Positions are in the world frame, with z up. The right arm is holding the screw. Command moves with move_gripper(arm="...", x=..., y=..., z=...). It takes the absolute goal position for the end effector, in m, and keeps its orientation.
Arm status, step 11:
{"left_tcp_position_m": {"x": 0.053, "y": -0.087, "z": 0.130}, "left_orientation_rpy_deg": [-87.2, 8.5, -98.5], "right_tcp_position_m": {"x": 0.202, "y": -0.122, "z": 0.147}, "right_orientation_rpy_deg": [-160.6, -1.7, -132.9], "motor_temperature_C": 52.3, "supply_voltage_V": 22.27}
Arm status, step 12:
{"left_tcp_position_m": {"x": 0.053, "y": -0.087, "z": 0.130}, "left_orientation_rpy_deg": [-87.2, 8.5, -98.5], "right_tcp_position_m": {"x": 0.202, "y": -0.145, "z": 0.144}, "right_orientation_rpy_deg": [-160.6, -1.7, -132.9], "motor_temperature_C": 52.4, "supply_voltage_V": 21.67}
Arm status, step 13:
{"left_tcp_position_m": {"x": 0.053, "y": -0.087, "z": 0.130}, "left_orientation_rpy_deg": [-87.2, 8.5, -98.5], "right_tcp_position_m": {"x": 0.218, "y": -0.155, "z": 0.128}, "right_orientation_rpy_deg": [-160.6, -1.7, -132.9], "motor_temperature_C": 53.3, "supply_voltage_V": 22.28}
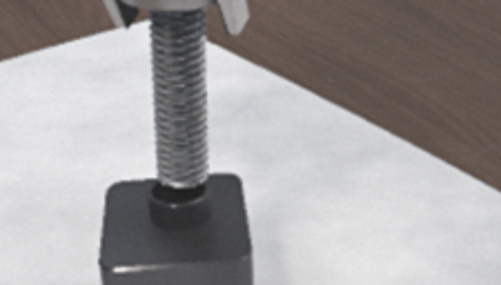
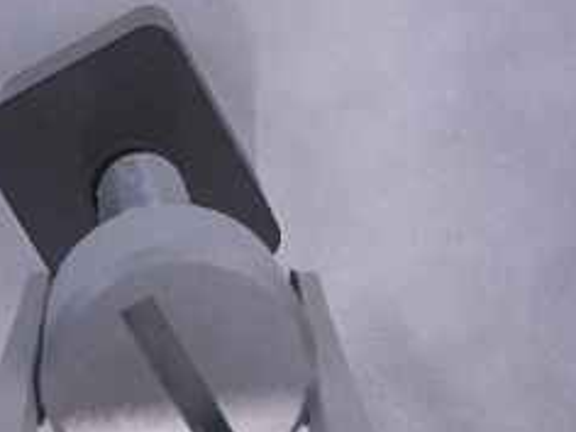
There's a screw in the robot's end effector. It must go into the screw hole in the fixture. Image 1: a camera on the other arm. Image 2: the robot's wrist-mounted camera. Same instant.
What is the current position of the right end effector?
{"x": 0.218, "y": -0.155, "z": 0.128}
